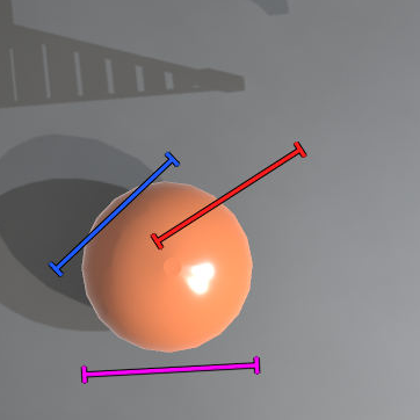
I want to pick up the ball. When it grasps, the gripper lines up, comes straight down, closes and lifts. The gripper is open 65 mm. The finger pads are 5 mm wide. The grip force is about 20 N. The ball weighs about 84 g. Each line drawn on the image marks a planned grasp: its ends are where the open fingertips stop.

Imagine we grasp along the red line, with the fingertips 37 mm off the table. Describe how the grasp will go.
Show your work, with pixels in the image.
Open fingertips: (157, 241) and (300, 149)
Way in: a finger hits the ball at (160, 252).
Answer: A finger hits the ball on the way in.
